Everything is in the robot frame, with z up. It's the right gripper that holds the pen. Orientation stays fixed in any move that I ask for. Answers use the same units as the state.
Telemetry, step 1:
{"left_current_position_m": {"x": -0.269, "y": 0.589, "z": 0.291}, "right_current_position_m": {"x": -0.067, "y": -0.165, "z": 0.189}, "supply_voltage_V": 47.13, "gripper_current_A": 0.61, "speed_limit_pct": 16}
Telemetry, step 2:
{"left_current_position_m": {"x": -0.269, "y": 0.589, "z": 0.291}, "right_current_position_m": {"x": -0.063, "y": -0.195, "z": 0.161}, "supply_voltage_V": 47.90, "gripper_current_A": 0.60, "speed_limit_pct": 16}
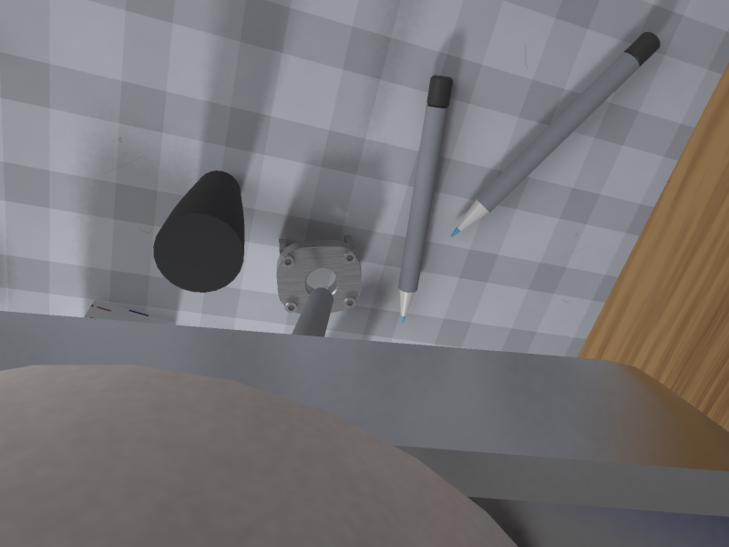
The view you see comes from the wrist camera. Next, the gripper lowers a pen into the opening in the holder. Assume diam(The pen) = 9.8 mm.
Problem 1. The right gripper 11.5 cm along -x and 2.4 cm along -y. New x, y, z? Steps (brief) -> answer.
Now at {"x": -0.063, "y": -0.195, "z": 0.161}
Move by {"x": -0.115, "y": -0.024, "z": 0.000}
x: -0.063 - 0.115 = -0.178
y: -0.195 - 0.024 = -0.219
z: 0.161 + 0.000 = 0.161
=> {"x": -0.178, "y": -0.219, "z": 0.161}
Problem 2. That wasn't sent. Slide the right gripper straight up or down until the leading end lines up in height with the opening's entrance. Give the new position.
{"x": -0.063, "y": -0.195, "z": 0.151}
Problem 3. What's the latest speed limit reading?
16%
